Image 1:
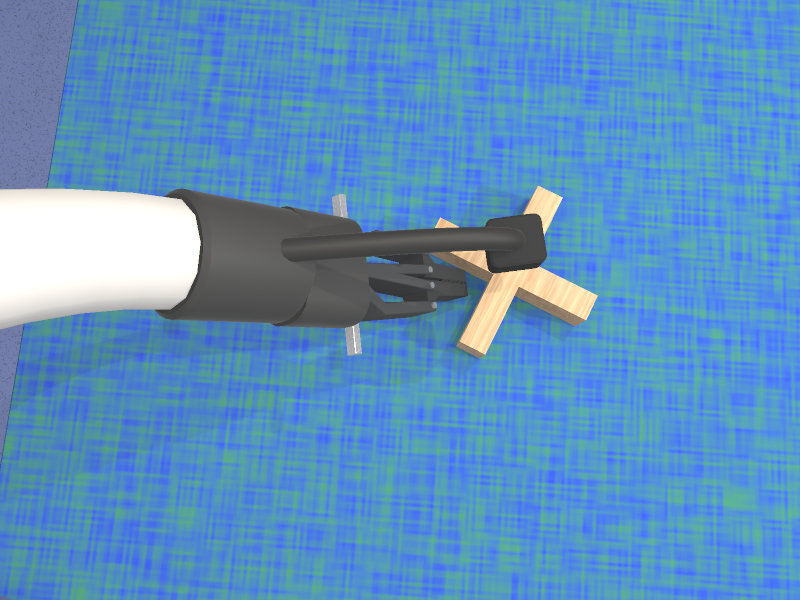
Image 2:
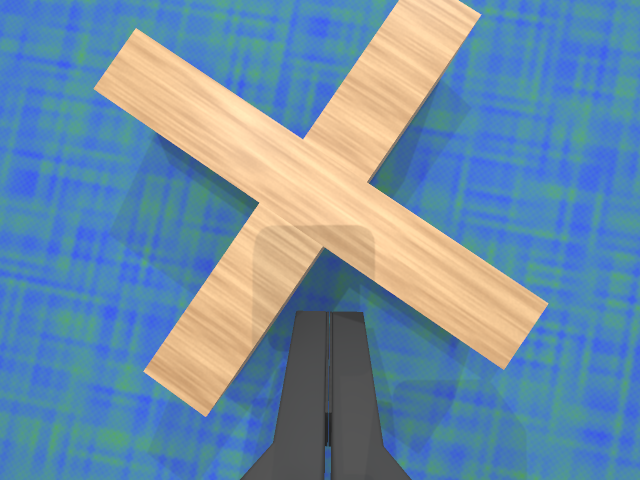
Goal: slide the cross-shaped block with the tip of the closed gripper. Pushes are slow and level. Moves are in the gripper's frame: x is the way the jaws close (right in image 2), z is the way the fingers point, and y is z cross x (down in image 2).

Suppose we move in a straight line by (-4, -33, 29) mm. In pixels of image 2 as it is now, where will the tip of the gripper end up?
(319, 202)

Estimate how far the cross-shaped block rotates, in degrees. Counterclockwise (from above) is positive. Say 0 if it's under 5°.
0

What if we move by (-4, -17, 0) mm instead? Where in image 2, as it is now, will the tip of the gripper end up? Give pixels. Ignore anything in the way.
(317, 300)
